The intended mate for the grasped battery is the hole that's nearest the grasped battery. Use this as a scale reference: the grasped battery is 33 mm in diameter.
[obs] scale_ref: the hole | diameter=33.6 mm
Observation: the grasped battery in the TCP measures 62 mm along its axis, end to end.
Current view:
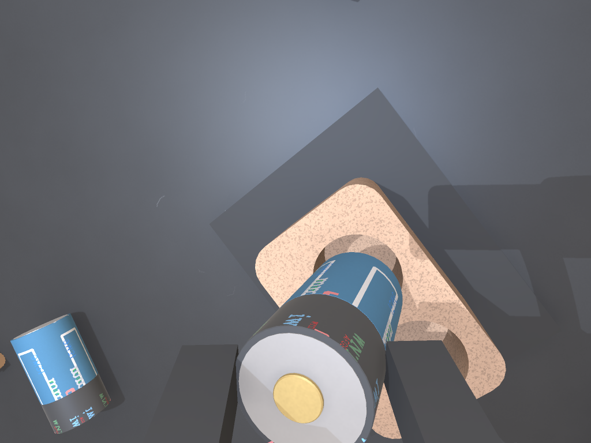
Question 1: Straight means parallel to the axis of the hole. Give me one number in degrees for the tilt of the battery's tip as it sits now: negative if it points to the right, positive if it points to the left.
-9°

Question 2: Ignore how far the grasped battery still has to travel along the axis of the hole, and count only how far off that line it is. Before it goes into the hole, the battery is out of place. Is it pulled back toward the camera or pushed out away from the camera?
Pushed out

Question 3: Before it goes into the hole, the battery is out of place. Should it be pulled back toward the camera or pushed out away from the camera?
Pulled back

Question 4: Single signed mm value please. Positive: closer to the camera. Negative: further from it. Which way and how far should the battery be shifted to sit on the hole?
5

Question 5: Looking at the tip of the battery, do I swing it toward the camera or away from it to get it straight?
Away

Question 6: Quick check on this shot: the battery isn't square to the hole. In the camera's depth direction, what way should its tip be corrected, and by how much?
Away from the camera, 3°
